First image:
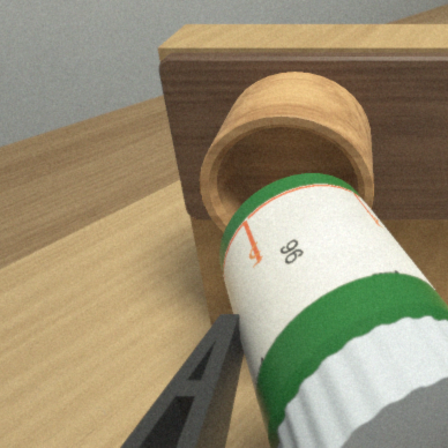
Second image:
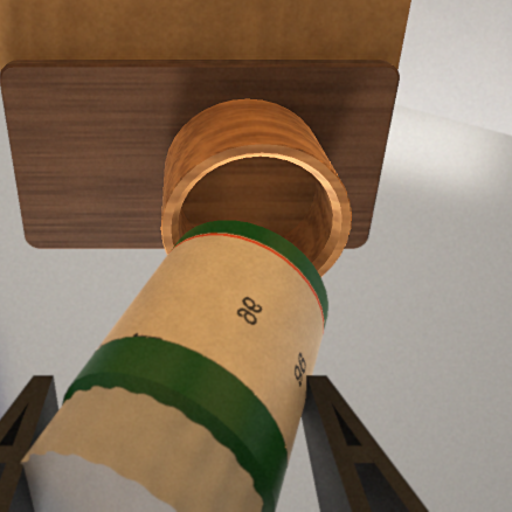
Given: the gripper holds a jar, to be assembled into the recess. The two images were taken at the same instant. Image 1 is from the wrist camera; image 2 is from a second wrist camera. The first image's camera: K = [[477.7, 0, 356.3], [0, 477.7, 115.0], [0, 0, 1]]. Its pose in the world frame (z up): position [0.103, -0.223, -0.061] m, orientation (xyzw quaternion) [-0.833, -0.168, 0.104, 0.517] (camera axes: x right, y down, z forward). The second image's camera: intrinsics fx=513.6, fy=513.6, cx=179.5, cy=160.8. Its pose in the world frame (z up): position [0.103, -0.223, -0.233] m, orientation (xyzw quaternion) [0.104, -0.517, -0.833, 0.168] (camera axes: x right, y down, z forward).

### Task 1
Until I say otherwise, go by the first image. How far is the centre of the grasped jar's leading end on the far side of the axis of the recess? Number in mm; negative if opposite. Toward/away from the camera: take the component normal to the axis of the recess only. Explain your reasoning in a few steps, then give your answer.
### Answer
The first image: leading end at (295, 236), recess at (287, 193)
The second image: leading end at (246, 285), recess at (256, 229)
Let g be the gap along the axis, d the offset away from the first image's camera, and s the offset to the right in the first image
s ≈ 4.7 mm
In the first image it looks 10.8 mm out along the axis: 0.59 g + 0.8 d - 0.02 s = 10.8
In the second image it looks 13.1 mm out along the axis: 0.57 g - 0.73 d - 0.37 s = 13.1
Solving: g = 22.4 mm, d = -2.9 mm
Answer: -2.9
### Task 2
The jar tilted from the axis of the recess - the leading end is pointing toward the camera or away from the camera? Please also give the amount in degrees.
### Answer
away, 7°
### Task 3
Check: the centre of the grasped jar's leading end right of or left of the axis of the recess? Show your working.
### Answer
Leading end at (295, 236), recess at (287, 193)
Gap along the axis ≈ 22.4 mm
Pushed straight in, it lands at (303, 188)
Its miss has a component of 15.1 px right
Scale that way ≈ 3.19 px/mm
Offset = 15.1 / 3.19 = 4.7 mm
Answer: right
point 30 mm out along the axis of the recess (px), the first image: (272, 261)
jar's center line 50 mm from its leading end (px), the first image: (377, 395)
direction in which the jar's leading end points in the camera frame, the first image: [-0.41, -0.38, 0.83]
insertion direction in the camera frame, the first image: [0.00, -0.44, 0.90]
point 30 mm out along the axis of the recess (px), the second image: (272, 301)
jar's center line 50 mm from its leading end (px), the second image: (157, 465)
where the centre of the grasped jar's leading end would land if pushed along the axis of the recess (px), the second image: (237, 234)
